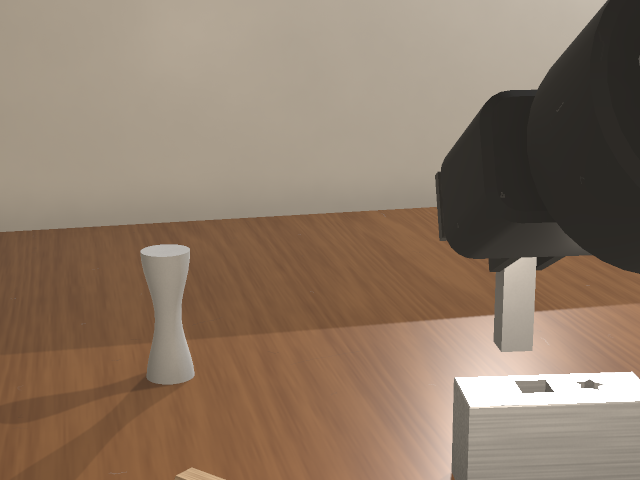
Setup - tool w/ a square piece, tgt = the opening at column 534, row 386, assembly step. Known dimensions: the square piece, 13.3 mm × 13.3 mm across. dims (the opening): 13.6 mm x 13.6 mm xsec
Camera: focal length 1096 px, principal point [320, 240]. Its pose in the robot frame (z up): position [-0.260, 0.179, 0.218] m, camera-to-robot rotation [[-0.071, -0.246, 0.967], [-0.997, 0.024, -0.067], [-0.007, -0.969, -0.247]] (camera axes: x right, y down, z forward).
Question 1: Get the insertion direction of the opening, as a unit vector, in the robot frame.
[0.00, 0.00, -1.00]
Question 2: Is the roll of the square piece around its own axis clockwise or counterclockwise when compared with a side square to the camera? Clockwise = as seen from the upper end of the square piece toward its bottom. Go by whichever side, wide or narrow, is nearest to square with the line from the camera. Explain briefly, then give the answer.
Across its bottom, its midline runs from [497, 346] to [528, 345]
Square to the camera, that would run from [496, 345] to [528, 347]
So it's rolled about 16° counterclockwise
Answer: Counterclockwise
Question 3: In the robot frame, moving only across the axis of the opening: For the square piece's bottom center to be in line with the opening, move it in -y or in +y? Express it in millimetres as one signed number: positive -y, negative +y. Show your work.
Move right ≈ 9.5 mm, along [-0.26, -0.97, 0.00]
Move away from the camera ≈ -5.2 mm, along [0.97, -0.26, 0.00]
y: 9.5 × -0.97 + -5.2 × -0.26 = -7.9 mm
Answer: 7.9
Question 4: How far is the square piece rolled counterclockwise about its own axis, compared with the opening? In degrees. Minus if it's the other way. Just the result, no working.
1
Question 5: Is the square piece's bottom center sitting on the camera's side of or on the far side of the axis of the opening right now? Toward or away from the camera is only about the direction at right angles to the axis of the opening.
Far side
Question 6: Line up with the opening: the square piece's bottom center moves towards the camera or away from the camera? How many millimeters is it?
5.2 mm towards
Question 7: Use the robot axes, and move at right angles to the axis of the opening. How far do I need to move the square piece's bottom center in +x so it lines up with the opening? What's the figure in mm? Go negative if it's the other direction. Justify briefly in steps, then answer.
Move right ≈ 9.5 mm, along [-0.26, -0.97, 0.00]
Move away from the camera ≈ -5.2 mm, along [0.97, -0.26, 0.00]
x: 9.5 × -0.26 + -5.2 × 0.97 = -7.5 mm
Answer: -7.5
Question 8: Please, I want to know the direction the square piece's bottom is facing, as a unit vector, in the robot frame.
[0.00, 0.00, -1.00]
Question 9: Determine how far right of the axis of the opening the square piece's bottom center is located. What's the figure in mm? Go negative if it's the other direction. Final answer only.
-9.5
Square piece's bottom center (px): [512, 346]
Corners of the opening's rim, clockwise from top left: [514, 381], [545, 379], [554, 392], [522, 393]
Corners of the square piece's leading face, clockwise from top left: [493, 341], [523, 340], [532, 350], [501, 352]
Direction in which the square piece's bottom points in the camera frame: [0.01, 0.97, 0.25]
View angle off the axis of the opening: 68°
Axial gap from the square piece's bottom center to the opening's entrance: 15.5 mm
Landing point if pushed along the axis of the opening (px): [511, 380]
